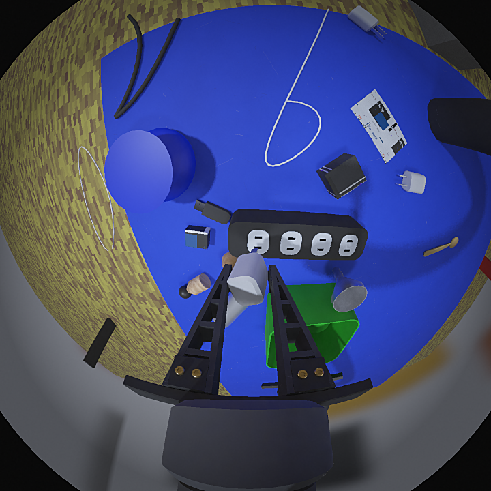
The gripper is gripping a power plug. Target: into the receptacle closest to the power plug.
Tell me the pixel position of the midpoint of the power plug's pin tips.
(257, 254)

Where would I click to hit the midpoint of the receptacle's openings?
(258, 242)

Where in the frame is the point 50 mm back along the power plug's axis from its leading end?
(245, 291)

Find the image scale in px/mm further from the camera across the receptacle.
0.8

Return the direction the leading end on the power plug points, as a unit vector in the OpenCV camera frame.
[0.23, -0.49, 0.84]

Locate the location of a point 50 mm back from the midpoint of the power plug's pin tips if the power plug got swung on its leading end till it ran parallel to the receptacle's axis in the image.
(258, 292)

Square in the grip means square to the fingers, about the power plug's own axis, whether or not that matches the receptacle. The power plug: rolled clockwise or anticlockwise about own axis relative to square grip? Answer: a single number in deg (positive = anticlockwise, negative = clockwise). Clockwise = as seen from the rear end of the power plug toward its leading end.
22

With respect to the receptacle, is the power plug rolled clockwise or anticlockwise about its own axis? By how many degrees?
Anticlockwise, 22°

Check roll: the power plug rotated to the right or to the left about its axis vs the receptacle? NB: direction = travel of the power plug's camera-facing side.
Left

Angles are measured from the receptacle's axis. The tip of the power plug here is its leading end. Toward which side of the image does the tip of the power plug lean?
Right

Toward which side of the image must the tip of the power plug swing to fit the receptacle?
Left

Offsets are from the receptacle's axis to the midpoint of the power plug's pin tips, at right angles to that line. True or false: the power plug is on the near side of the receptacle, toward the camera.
True

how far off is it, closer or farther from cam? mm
closer, 5 mm

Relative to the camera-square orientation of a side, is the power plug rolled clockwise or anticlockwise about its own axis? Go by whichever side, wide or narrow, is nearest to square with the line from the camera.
Anticlockwise
